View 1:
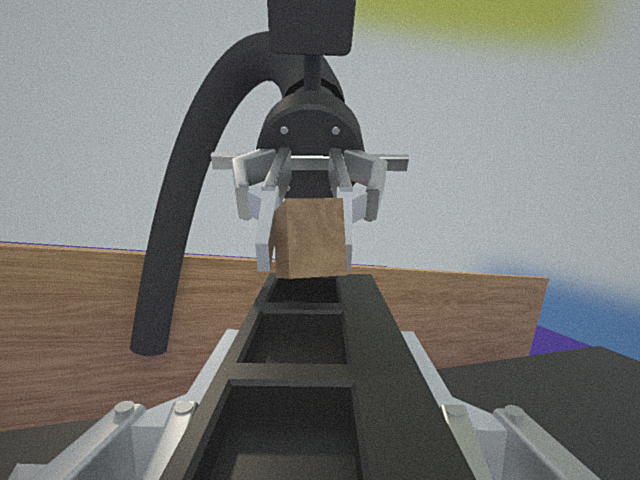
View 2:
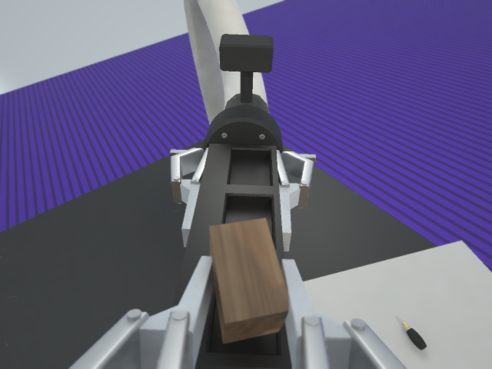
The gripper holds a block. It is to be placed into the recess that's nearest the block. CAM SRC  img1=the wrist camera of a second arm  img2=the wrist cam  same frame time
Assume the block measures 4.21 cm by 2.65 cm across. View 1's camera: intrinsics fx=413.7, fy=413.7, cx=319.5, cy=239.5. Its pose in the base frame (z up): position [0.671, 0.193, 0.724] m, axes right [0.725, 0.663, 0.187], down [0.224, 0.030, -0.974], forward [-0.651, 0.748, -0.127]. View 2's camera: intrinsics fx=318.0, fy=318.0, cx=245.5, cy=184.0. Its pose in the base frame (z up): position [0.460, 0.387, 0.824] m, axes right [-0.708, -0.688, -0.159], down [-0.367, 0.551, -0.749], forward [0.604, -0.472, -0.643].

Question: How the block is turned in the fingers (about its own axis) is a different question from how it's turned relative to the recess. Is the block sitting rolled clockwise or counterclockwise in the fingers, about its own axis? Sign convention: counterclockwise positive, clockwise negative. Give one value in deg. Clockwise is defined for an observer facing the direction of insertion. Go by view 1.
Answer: 14
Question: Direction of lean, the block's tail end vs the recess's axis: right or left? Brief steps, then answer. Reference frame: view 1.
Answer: Leading end at [308, 276]
30 mm back along its center line: [305, 216]
If it were straight, that would be at [309, 216]
The difference has a component of 3.4 px left
At about 2.04 px/mm, that's 3.4 / 2.04 = 1.7 mm
Its tail end leans asin(1.7 / 30) = 3° that way, so its leading end points right
Answer: left
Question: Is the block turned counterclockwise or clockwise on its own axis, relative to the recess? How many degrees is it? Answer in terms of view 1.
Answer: 15 deg counterclockwise
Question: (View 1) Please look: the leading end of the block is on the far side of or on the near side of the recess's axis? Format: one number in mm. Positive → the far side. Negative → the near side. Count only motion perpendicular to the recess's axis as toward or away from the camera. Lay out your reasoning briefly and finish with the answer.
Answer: View 1: leading end at [308, 276], recess at [305, 287]
View 2: leading end at [242, 293], recess at [245, 302]
Let g be the gap along the axis, d the offset away from view 1's camera, and s the offset to the right in view 1
s ≈ 1.7 mm
In view 1 it looks 5.4 mm out along the axis: 0.96 g + 0.26 d = 5.4
In view 2 it looks 4.5 mm out along the axis: 0.5 g - 0.87 d - 0.03 s = 4.5
Solving: g = 6.1 mm, d = -1.7 mm
Answer: -1.7
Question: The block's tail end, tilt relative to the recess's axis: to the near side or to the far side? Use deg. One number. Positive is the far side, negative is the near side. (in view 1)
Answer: 13
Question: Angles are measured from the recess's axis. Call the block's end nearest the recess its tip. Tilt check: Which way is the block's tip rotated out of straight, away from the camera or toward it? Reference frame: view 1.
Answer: The tip is rotated 13° toward the camera.
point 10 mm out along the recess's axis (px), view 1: [305, 268]
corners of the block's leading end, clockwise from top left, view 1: [276, 277], [323, 275], [347, 275], [289, 278]
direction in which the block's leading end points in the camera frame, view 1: [0.05, 1.00, -0.07]
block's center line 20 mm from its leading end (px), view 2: [245, 278]
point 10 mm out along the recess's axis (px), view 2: [245, 292]
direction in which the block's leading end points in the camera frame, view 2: [-0.07, 0.61, 0.79]
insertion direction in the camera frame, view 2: [-0.02, 0.77, 0.64]
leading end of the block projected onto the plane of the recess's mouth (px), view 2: [242, 299]
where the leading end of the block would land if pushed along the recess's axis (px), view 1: [308, 288]
